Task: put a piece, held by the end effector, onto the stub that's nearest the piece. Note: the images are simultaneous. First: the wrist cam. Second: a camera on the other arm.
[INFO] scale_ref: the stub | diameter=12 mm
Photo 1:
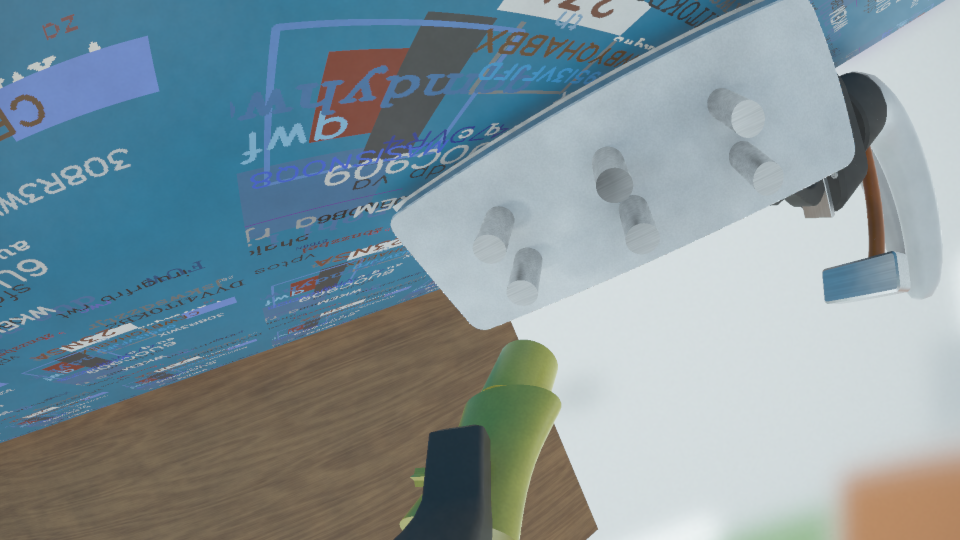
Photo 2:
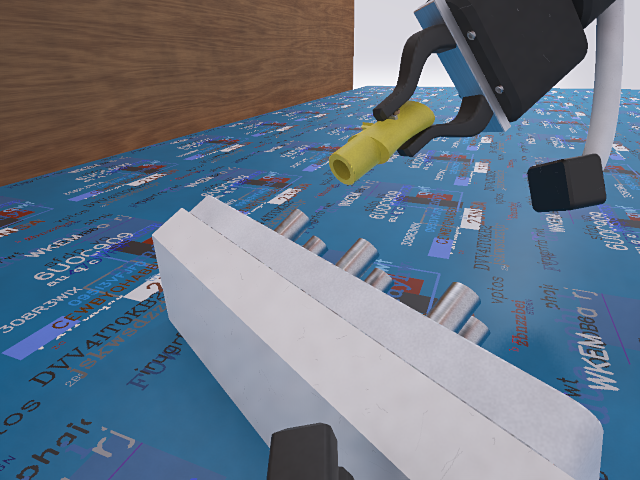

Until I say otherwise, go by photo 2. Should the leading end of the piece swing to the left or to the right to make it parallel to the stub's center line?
right
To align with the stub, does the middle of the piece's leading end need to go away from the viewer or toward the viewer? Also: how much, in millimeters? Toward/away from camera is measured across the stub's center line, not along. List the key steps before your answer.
Photo 2: leading end at x=341, y=169, stub at x=303, y=216
Photo 1: leading end at x=528, y=363, stub at x=522, y=293
Let g be the gap along the axis, d the offset away from photo 2's camera, and s the offset to the right in photo 2
s ≈ -3.0 mm
In photo 2 it looks 32.0 mm out along the axis: 0.96 g - 0.28 d = 32.0
In photo 1 it looks 6.4 mm across the axis (right is positive): -1.0 d - 0.06 s = 6.4
Solving: g = 31.5 mm, d = -6.2 mm
Answer: away, 6.2 mm
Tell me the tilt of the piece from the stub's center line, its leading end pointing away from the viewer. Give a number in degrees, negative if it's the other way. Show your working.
Leading end at x=341, y=169
50 mm back along its center line: x=399, y=124
If it were straight, that would be at x=399, y=111
The difference has a component of 7.6 px away from the viewer
At about 1.05 px/mm, that's 7.6 / 1.05 = 7.2 mm
Its tail end leans asin(7.2 / 50) = 8° that way, so its leading end points toward the viewer
Answer: -8
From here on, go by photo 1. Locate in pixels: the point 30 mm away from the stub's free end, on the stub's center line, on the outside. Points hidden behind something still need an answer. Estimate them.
x=510, y=350
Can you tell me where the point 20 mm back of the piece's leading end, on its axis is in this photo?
x=511, y=407
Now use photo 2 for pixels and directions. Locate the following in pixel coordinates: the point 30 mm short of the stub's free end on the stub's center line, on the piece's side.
x=340, y=179
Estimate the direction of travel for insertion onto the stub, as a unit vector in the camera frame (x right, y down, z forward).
[-0.66, 0.70, -0.26]
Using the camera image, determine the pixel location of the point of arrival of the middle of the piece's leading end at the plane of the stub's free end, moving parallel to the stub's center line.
x=301, y=210
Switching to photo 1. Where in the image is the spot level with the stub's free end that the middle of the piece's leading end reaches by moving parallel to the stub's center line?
x=537, y=302
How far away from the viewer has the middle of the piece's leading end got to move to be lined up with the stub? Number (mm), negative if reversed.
-2.9
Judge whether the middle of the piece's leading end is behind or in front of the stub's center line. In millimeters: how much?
behind, 2.9 mm
